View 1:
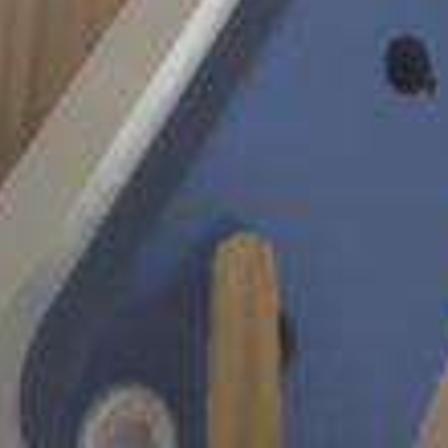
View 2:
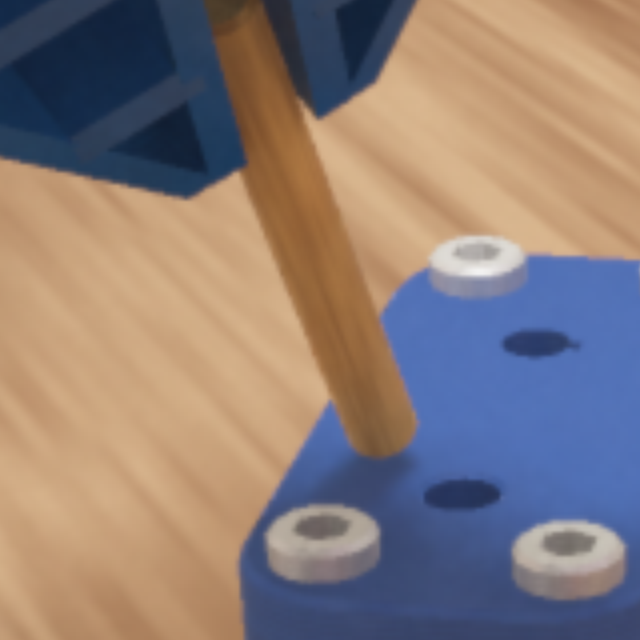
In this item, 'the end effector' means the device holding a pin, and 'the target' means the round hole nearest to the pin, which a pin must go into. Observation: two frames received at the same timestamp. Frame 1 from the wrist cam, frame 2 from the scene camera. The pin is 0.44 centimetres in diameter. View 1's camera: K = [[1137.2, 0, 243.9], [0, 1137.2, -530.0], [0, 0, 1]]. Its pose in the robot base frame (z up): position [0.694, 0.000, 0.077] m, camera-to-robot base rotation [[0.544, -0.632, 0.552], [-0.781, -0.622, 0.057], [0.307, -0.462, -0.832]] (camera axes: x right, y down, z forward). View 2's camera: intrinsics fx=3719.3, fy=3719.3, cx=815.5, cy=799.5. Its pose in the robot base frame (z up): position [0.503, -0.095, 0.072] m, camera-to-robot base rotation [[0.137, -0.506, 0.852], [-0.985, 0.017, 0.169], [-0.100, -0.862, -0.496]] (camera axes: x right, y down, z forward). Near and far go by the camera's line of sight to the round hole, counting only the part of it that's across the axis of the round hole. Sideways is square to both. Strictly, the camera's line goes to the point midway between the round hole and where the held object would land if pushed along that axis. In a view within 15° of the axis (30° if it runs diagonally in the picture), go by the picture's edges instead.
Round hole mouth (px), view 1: (266, 345)
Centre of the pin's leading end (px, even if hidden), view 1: (244, 259)
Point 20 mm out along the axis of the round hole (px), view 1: (404, 430)
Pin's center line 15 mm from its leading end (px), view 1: (244, 435)
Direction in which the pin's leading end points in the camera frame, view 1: [0.00, 0.00, 1.00]
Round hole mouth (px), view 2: (461, 490)
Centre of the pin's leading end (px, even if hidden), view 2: (382, 430)
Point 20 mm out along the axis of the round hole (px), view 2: (446, 177)
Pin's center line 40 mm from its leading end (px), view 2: (222, 19)
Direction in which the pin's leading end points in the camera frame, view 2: [0.10, 0.44, 0.89]
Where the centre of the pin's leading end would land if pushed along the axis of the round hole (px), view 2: (384, 463)
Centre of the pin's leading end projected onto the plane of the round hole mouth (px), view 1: (232, 254)
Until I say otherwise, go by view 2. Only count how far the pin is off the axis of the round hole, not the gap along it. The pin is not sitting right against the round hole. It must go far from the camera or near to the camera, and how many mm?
Near to the camera, by 4.3 mm.
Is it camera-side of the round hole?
No.
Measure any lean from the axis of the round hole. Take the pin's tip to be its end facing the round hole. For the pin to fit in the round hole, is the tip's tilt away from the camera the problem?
Yes
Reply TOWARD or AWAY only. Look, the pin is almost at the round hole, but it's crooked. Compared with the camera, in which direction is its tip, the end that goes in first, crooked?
AWAY
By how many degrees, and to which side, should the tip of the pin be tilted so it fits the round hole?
10° to the left
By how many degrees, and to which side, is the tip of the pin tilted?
10° to the right
